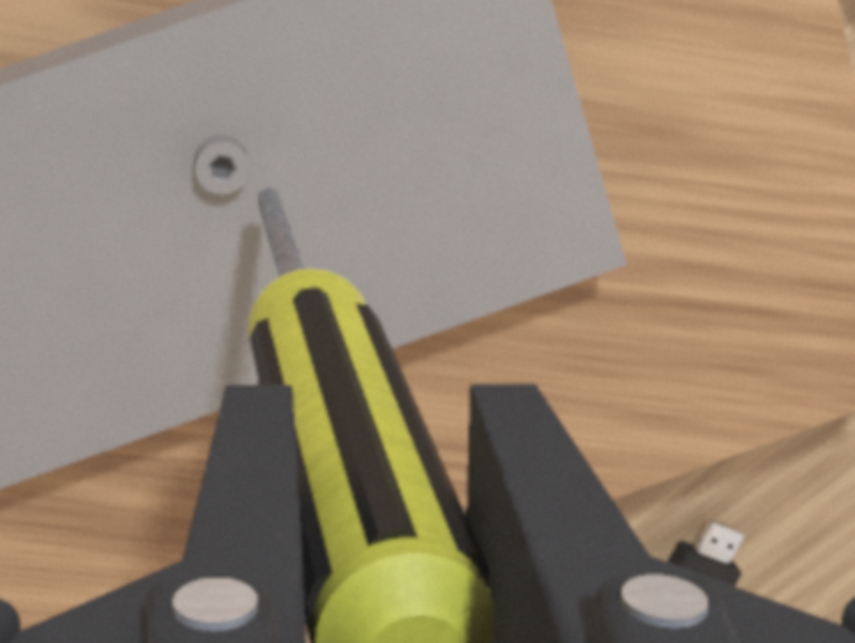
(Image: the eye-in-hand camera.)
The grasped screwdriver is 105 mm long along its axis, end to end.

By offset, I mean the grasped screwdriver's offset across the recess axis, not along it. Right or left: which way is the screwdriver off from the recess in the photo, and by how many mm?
Right, 5.0 mm
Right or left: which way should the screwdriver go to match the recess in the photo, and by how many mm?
Left, 5.0 mm
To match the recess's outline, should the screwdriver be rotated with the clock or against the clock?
against
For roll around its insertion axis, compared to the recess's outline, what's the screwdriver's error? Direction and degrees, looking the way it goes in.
Clockwise 19°
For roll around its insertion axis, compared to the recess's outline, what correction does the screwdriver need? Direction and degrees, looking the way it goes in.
Counterclockwise 19°
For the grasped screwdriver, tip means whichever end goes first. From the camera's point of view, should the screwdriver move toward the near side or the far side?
Toward the near side.
